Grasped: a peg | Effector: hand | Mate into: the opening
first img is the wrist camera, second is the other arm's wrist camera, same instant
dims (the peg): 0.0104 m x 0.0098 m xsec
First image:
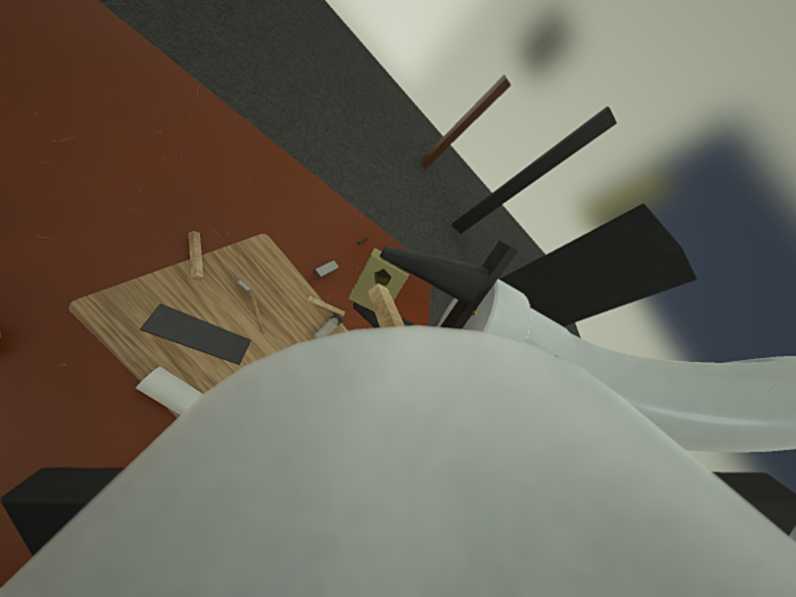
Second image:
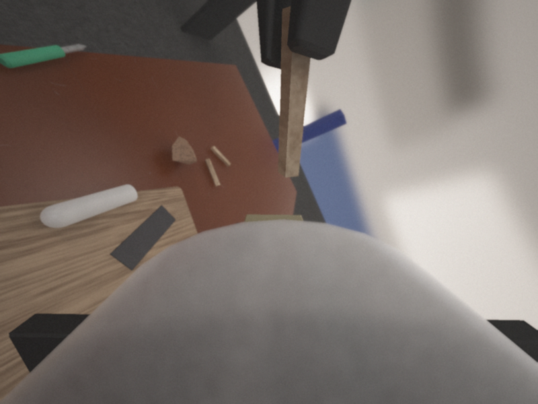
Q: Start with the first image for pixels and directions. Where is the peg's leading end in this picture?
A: (377, 292)
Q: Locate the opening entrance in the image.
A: (381, 278)
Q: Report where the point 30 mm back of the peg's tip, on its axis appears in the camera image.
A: (390, 325)
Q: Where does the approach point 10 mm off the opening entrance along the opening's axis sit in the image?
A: (380, 283)
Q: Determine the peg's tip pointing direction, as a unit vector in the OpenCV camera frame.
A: [-0.25, -0.49, 0.84]
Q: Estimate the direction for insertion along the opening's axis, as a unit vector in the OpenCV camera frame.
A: [0.02, -0.36, 0.93]
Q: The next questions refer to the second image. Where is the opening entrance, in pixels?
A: (286, 223)
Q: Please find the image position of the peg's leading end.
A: (289, 172)
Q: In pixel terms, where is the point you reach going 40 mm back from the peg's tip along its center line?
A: (295, 72)
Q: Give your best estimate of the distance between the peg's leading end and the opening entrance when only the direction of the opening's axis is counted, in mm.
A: 27.4 mm
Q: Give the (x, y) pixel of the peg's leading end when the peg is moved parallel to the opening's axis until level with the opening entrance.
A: (286, 223)
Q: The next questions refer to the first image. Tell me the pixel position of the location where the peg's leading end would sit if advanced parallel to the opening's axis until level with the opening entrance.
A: (382, 277)
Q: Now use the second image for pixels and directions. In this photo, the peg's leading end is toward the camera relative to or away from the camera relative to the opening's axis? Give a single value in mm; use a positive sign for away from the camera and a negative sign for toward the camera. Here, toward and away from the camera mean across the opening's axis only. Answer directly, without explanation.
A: +0.2
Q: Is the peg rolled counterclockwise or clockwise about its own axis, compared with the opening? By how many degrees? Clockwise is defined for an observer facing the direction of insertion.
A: Counterclockwise, 12 degrees
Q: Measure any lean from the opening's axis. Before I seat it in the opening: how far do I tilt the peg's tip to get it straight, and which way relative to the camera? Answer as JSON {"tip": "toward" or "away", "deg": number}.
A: {"tip": "toward", "deg": 18}
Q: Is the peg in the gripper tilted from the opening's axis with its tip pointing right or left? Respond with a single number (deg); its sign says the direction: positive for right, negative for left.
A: -1
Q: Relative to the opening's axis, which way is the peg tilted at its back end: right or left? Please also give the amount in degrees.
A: Right, 1 degree
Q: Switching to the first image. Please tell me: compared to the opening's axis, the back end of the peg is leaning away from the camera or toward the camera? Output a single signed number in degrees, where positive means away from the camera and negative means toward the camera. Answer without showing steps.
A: +5
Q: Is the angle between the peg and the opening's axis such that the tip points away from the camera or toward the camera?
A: Toward
